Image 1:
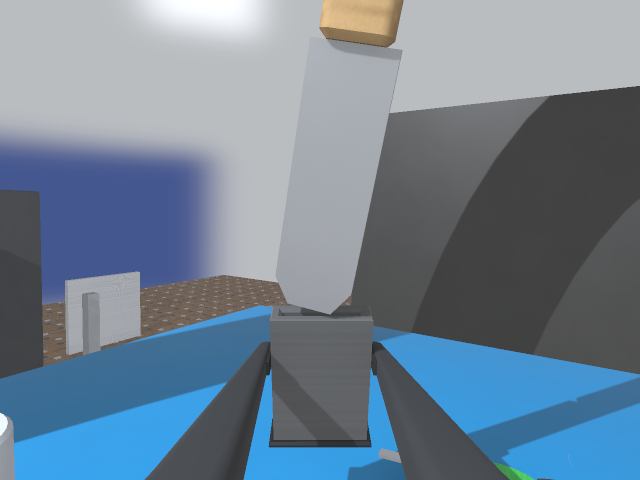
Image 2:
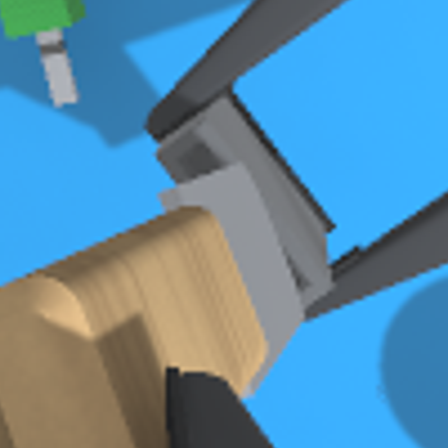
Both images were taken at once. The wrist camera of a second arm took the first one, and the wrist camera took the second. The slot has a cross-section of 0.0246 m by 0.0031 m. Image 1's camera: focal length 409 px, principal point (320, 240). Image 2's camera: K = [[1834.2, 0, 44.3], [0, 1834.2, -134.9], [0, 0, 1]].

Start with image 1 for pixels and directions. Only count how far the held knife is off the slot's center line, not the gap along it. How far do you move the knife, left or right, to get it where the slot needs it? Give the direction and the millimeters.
3.8 mm right
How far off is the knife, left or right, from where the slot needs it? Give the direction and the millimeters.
3.8 mm left
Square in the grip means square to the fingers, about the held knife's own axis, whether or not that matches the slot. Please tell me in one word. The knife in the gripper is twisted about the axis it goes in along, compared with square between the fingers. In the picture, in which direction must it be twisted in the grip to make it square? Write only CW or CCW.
CW
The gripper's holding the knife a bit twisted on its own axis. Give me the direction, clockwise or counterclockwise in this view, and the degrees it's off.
Counterclockwise, 23°
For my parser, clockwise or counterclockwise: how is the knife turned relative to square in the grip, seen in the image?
counterclockwise
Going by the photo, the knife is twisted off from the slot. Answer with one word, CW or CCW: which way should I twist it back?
CCW
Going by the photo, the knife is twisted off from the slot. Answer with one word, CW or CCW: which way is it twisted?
CW
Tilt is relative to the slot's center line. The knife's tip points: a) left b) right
a
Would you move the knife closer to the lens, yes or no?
No
